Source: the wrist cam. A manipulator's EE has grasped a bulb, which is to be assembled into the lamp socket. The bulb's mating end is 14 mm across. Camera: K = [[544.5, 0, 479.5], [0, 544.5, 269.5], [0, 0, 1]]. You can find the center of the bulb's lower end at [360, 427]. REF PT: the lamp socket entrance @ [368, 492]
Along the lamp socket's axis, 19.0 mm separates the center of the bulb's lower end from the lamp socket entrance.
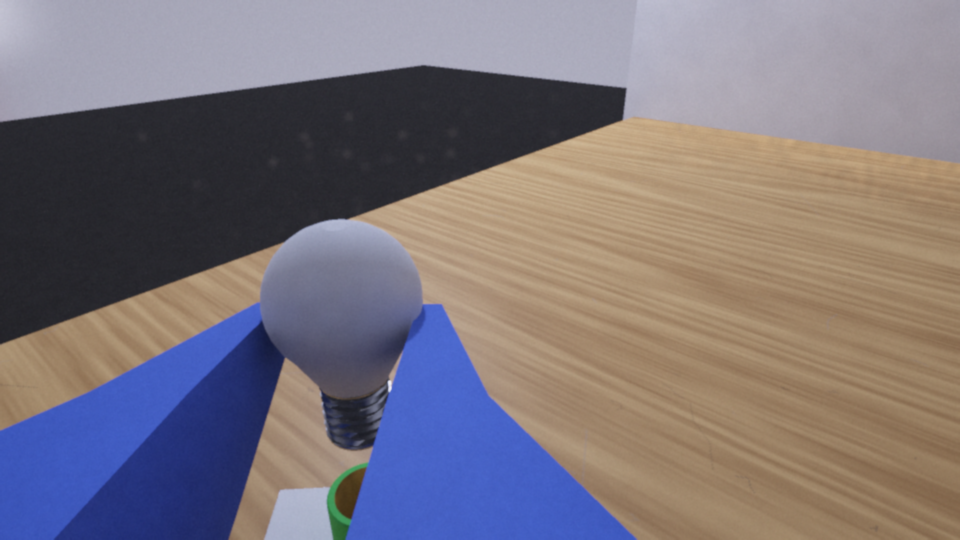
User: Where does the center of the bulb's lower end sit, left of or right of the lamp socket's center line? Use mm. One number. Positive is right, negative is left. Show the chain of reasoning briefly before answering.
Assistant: Bottom at [360, 427], lamp socket at [368, 492]
Gap along the axis ≈ 19.0 mm
Pushed straight in, it lands at [369, 492]
Its miss has a component of 0.4 px right
Scale that way ≈ 4.64 px/mm
Offset = 0.4 / 4.64 = 0.1 mm
So: 0.1
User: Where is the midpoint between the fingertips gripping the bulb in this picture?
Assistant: [353, 321]
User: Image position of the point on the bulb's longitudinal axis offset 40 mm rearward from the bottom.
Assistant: [338, 253]
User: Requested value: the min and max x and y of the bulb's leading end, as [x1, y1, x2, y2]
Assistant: [327, 405, 393, 452]
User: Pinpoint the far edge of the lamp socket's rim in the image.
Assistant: [365, 467]
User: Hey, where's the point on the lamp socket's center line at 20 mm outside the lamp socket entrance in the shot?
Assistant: [359, 424]
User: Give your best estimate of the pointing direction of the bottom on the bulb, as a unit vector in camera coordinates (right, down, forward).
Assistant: [0.00, 0.89, 0.46]
